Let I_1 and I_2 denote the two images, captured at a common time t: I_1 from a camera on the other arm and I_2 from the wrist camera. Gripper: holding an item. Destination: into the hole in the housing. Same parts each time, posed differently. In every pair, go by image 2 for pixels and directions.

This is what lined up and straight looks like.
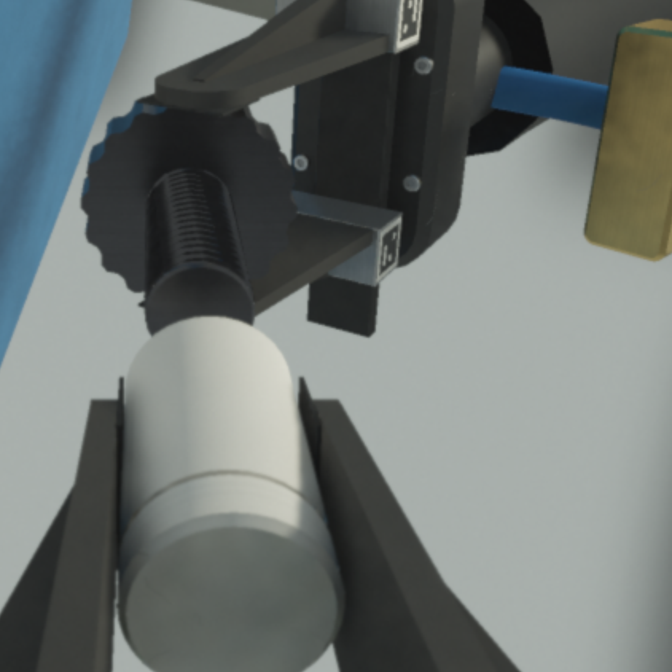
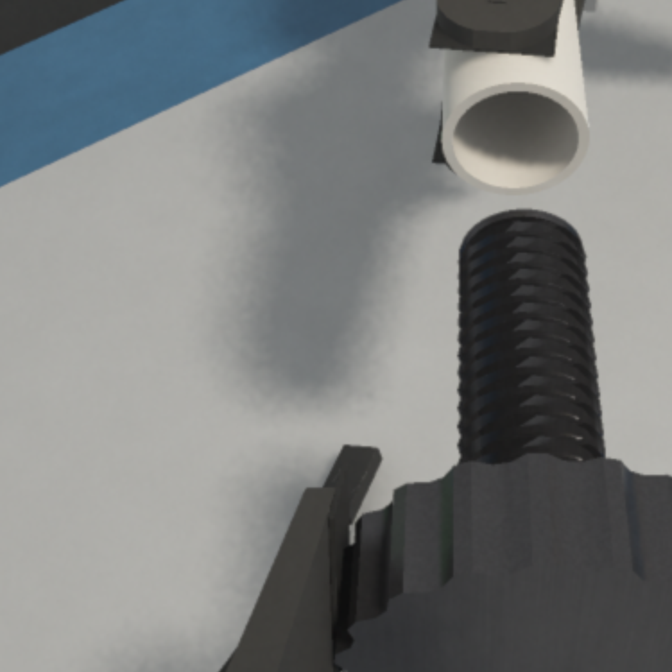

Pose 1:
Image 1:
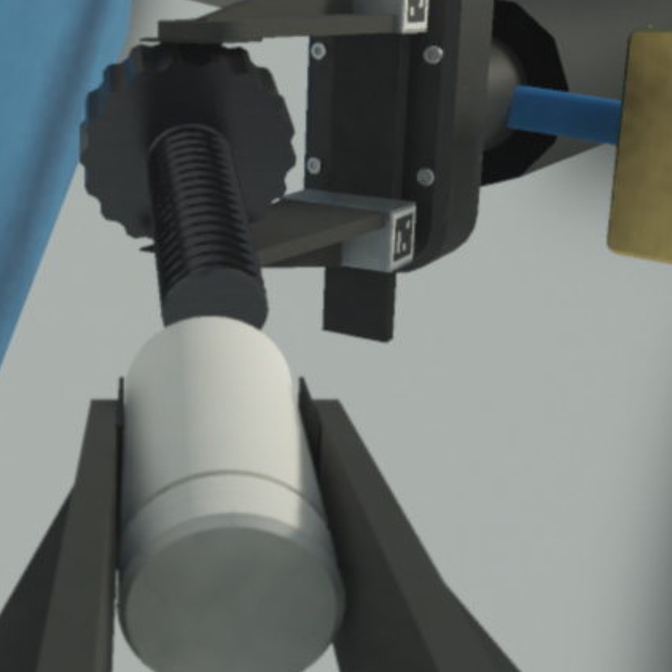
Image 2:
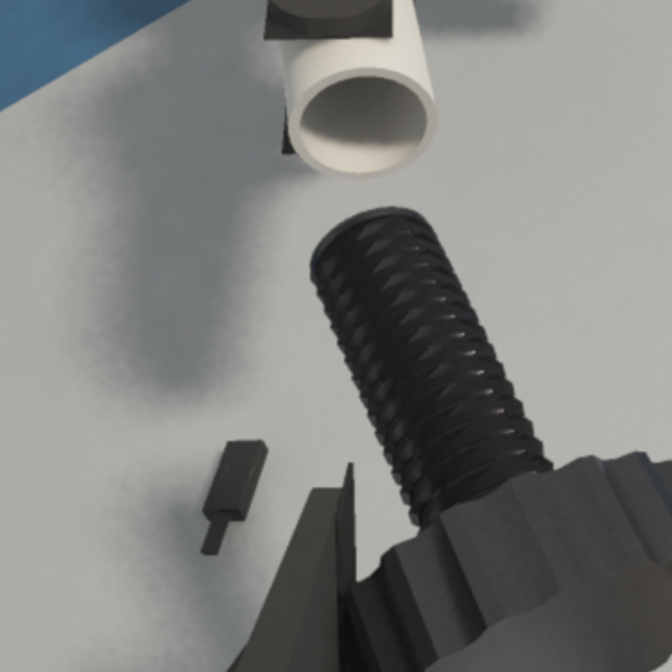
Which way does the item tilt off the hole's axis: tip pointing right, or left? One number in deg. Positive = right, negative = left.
-12.8
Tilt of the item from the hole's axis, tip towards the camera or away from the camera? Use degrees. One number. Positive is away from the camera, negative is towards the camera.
-4.0
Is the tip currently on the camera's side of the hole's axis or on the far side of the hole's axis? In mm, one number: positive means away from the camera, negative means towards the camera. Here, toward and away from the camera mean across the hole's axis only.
-3.1
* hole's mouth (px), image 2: [363, 126]

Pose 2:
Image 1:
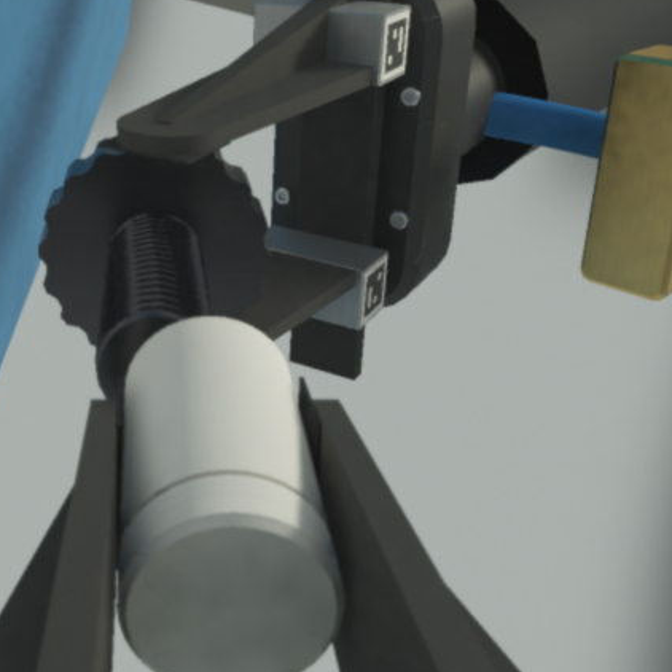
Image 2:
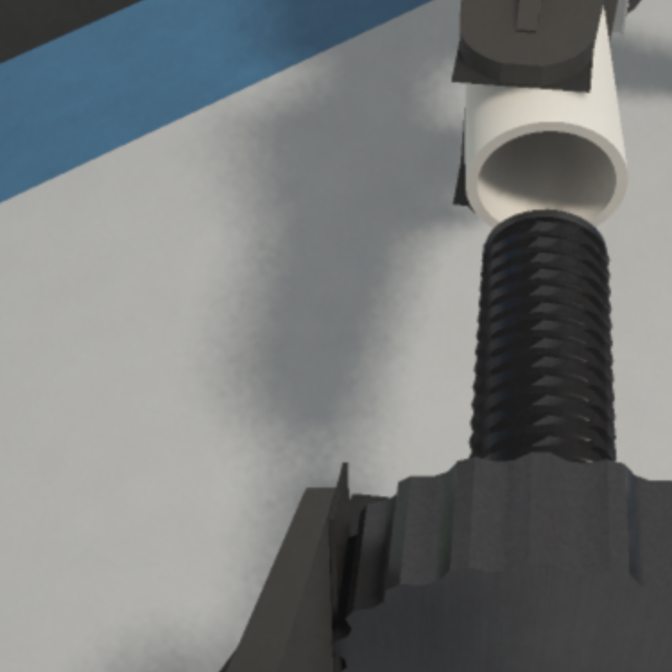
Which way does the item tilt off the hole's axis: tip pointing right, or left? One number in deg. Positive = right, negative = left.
3.4
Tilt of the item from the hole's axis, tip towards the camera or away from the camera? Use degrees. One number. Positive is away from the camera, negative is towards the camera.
0.4
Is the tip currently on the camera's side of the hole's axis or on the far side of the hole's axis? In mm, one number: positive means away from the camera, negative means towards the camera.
7.6
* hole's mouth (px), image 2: [546, 184]

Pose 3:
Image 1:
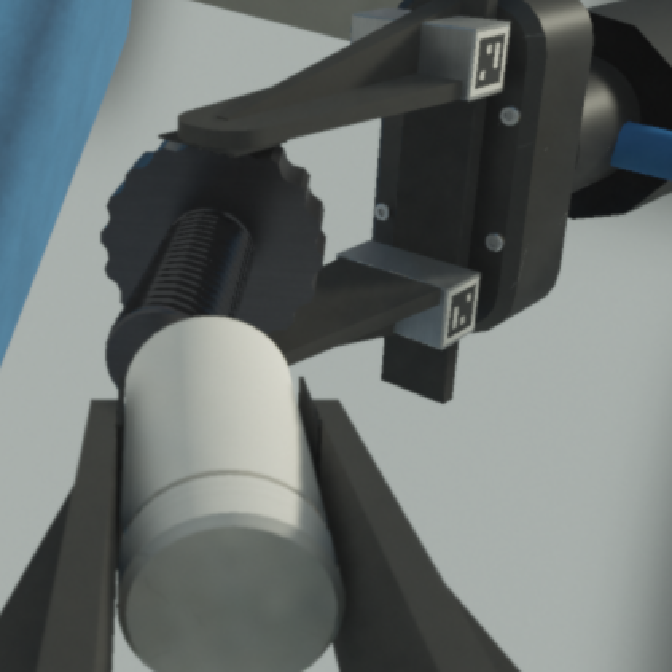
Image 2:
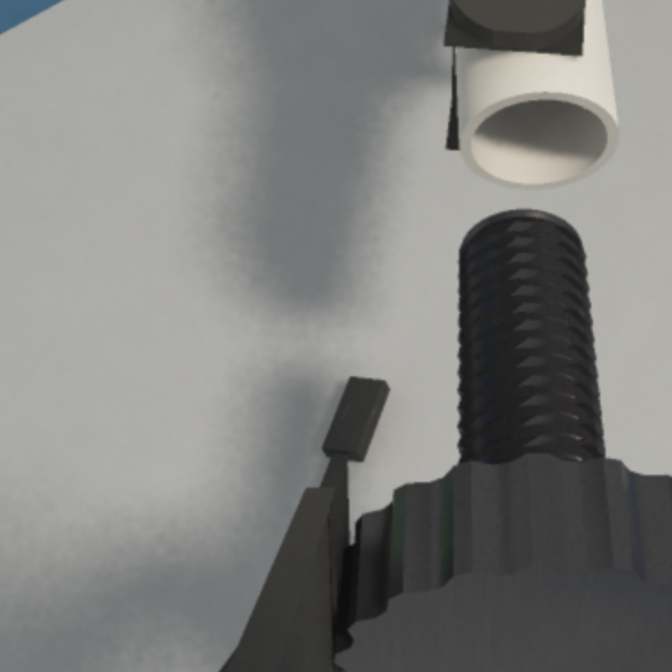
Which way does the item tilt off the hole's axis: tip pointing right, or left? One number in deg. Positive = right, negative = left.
0.7
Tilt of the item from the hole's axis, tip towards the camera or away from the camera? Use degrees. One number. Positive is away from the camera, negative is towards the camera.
11.9
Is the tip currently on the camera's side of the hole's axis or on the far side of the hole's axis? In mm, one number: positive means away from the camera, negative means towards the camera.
6.6
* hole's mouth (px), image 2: [539, 143]
